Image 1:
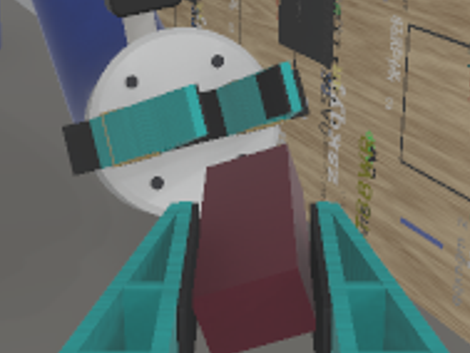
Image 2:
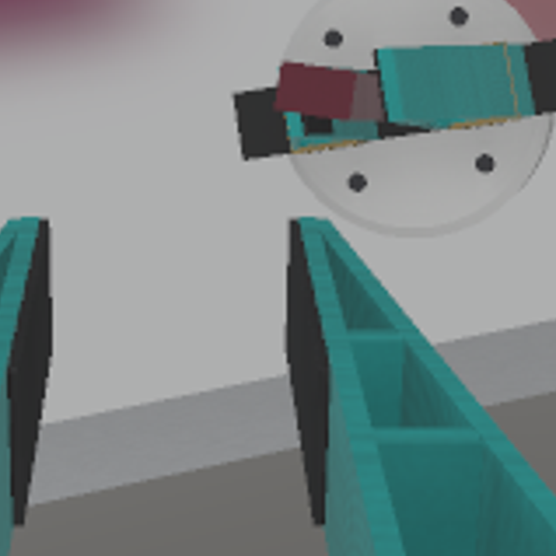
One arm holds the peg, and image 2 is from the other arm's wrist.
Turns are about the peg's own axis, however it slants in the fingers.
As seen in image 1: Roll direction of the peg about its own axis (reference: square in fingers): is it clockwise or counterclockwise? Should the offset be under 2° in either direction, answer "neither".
Counterclockwise
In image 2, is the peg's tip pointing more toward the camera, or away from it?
Toward
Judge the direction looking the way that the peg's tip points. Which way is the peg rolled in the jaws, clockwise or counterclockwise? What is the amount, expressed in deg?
Counterclockwise, 18°
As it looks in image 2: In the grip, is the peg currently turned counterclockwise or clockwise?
Clockwise
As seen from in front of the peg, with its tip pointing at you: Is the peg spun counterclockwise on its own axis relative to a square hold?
No
